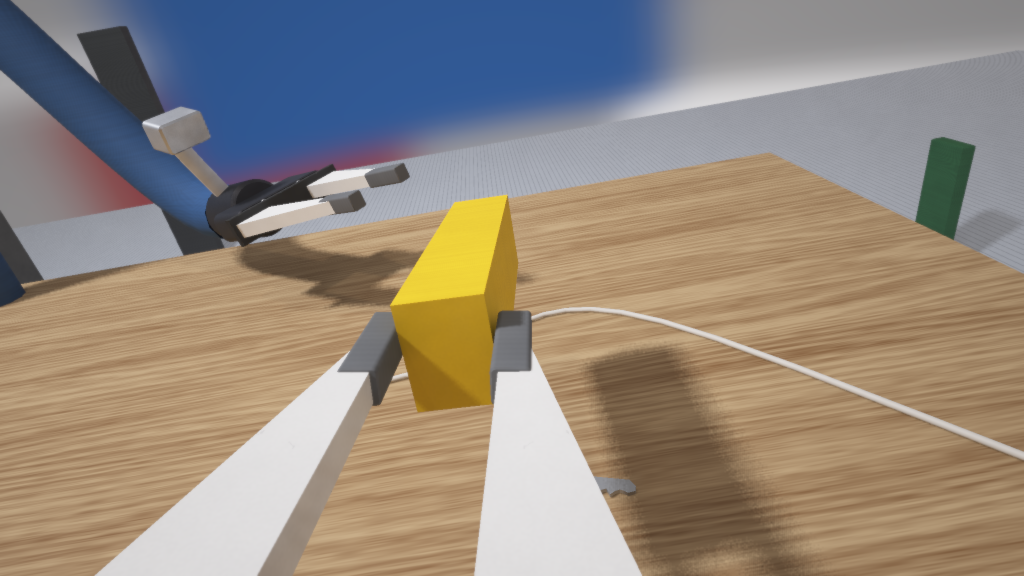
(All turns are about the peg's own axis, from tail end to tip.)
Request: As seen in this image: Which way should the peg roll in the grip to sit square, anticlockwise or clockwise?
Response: Clockwise

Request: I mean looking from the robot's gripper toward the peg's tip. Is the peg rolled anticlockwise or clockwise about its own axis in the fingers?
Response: Anticlockwise

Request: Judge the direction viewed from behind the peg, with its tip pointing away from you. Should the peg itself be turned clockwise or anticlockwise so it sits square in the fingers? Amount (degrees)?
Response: Clockwise, 7°

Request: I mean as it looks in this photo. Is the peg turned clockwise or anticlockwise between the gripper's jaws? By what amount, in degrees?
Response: Anticlockwise, 7°
